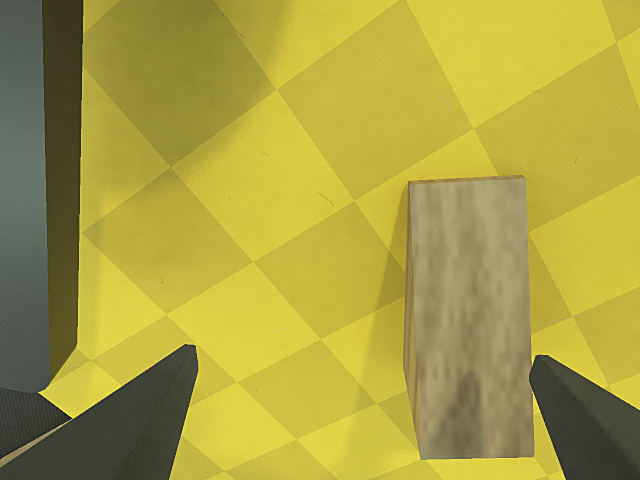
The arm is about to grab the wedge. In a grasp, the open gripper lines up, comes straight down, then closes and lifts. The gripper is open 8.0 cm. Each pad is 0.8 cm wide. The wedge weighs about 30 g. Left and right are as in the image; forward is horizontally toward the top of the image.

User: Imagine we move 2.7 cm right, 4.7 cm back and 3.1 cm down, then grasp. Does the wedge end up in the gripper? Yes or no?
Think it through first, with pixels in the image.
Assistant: Open fingertips: [314, 395] and [544, 402]
Their height above the table: 1.2 cm
Way in: clear.
The fingers overlap it by 2.6 cm from their tips.
Width at the pads: 3.2 cm
Once gripped, the pads press on it head-on.
Weight: about 30 g
Center of mass: [462, 333], 2.8 cm horizontally from the middle of where it's gripped
The pads can hold that.
Answer: Yes

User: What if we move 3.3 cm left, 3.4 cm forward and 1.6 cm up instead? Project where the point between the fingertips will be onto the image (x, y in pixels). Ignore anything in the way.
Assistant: [186, 276]

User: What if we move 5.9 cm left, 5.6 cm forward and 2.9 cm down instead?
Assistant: [119, 95]

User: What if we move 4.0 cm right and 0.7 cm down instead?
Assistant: [519, 342]

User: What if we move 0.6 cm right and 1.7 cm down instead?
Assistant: [382, 316]

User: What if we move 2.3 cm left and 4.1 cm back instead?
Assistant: [274, 468]
